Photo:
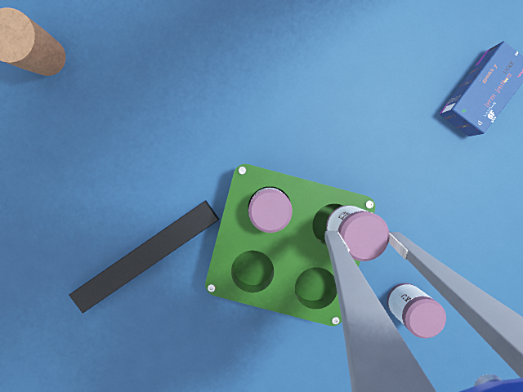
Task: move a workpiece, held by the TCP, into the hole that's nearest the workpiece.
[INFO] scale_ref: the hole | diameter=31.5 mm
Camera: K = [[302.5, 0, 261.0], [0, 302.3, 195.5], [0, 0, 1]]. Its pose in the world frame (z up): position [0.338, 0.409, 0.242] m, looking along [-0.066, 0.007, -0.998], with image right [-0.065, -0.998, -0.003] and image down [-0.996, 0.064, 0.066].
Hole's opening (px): (334, 225)
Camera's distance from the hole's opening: 22.5 cm
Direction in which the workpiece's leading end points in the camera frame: [-0.03, -0.09, 1.00]
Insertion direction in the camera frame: [0.00, -0.07, 1.00]

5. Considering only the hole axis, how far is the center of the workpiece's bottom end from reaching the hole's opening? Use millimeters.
Unclear at this size: roughly 2 to 25 mm. A closer look would settle it.
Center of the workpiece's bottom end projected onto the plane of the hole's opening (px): (342, 223)
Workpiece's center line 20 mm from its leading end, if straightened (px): (355, 231)

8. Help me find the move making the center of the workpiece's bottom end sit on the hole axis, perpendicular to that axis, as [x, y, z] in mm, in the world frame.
[-1.1, 5.8, 0.0]

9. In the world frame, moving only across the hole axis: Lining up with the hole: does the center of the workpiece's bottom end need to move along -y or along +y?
+y

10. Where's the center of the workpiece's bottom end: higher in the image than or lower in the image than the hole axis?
Higher

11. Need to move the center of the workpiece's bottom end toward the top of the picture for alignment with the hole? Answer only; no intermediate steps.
No

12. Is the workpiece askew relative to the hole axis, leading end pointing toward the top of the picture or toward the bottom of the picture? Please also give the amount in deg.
1° up

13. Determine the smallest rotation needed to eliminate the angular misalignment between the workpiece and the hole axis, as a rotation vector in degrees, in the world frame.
[-2, 1, 0]

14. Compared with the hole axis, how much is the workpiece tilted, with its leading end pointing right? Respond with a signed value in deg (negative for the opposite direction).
-2

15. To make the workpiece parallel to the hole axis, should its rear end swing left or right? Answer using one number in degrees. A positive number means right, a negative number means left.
-2
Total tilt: 2°
